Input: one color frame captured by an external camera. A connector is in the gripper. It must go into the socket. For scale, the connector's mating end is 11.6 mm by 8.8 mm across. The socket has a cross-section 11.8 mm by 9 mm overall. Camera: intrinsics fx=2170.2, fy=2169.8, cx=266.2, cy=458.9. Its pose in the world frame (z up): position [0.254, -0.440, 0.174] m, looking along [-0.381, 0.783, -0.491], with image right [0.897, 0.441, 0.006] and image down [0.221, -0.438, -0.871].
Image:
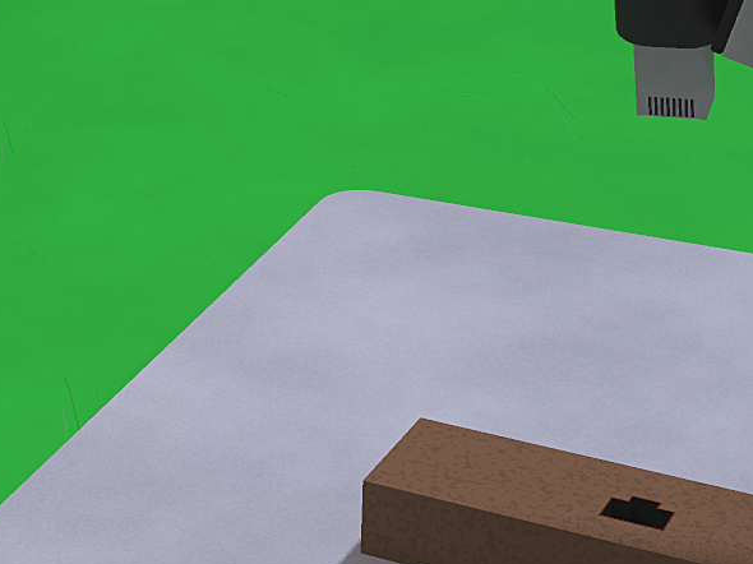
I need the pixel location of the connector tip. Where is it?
x=675, y=107
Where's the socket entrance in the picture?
x=637, y=513
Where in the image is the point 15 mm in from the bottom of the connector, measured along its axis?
x=673, y=28
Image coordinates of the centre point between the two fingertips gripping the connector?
x=657, y=3
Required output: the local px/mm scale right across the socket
5.5
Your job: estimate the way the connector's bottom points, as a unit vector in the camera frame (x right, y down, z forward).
[0.15, 0.74, 0.66]
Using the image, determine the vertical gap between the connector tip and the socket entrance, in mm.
80 mm
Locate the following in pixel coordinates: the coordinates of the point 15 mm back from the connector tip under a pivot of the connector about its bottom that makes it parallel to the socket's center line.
x=684, y=19
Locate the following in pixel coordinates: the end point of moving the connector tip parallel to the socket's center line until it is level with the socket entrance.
x=632, y=521
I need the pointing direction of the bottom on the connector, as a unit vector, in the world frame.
[0.05, 0.26, -0.96]
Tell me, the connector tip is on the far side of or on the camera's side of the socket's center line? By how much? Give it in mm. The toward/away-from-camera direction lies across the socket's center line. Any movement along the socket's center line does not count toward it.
camera's side, 3 mm
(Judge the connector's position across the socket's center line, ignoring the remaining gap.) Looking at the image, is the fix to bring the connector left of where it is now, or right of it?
The fix is to bring it right.
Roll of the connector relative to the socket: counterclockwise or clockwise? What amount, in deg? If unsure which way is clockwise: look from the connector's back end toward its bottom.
counterclockwise, 5°
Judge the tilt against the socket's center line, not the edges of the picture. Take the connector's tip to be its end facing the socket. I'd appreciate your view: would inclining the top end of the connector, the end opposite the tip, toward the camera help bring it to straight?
No
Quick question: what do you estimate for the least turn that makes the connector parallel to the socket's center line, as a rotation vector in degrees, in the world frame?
[-15, 3, 0]
